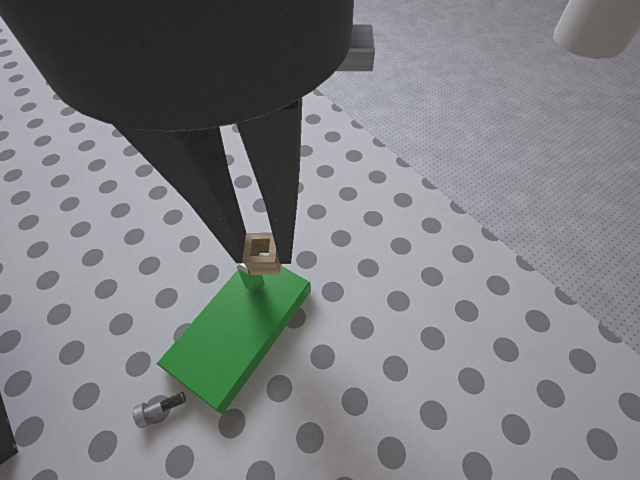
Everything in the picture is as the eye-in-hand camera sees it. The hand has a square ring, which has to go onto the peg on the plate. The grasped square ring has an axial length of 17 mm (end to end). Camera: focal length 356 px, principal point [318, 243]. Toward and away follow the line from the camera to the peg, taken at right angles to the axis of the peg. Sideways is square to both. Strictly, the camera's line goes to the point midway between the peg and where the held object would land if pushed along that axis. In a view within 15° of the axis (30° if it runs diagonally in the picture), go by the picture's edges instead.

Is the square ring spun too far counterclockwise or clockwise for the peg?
Counterclockwise

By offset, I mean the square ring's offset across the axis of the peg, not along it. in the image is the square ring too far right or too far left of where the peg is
too far right

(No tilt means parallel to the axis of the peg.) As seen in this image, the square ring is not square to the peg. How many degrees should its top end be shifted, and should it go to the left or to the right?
6 degrees, to the right

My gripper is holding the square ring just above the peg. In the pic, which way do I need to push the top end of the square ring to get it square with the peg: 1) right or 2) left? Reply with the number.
1

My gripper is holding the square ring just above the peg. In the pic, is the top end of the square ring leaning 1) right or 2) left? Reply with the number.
2

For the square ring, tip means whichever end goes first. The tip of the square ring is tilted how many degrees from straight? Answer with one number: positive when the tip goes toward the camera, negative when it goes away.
-5°

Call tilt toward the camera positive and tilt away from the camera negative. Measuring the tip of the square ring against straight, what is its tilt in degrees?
-5°
